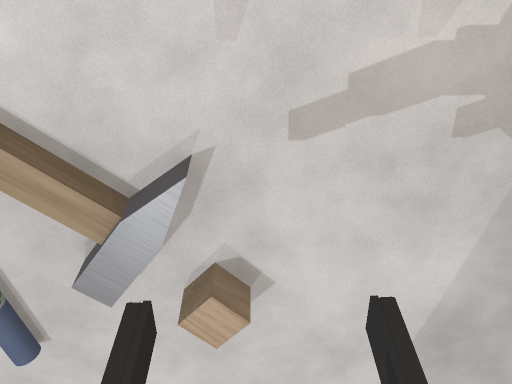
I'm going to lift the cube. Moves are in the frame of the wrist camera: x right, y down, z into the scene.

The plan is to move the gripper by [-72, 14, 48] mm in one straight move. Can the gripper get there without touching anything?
Yes
